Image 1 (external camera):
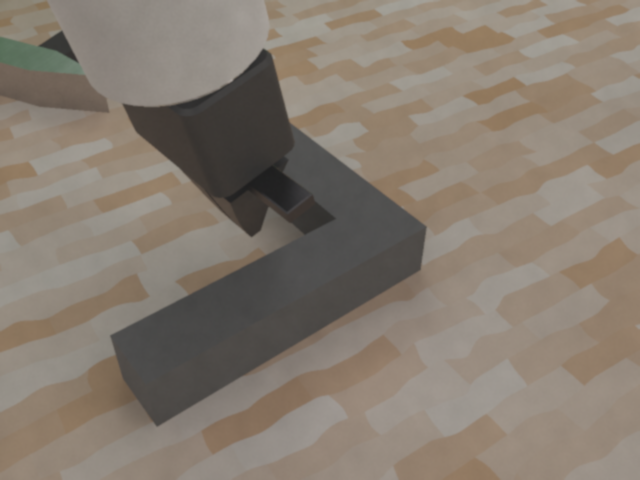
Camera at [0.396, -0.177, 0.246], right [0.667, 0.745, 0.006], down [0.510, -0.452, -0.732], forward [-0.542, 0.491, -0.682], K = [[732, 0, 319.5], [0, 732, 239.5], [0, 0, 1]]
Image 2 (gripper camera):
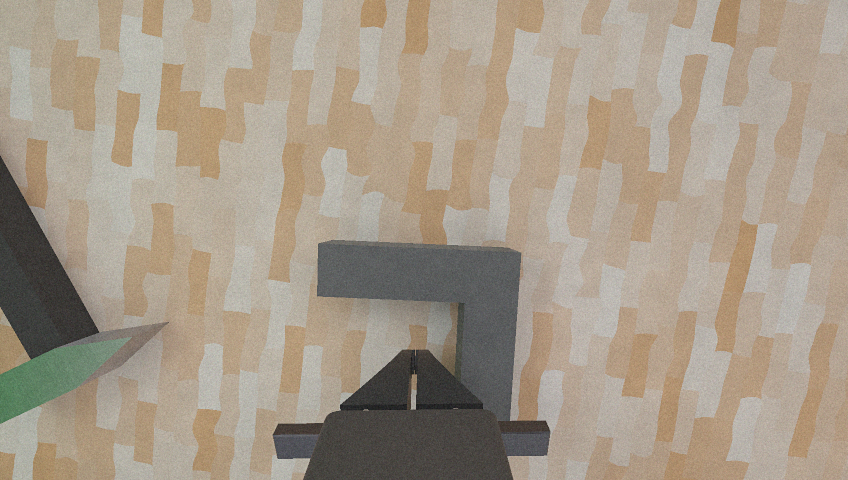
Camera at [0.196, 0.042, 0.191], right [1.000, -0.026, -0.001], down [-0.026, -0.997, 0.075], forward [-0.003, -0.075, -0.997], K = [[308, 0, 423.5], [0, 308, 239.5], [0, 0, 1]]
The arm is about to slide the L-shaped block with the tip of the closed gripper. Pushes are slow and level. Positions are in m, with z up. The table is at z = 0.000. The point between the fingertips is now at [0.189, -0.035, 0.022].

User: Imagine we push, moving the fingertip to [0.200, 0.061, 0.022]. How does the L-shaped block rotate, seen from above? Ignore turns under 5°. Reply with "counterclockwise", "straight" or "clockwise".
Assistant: clockwise

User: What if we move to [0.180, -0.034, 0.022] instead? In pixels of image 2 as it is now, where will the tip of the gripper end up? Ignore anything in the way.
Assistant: [400, 352]

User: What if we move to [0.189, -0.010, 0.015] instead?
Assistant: [414, 306]

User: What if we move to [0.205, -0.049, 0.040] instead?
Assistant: [446, 395]

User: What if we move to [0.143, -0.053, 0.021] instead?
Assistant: [335, 384]
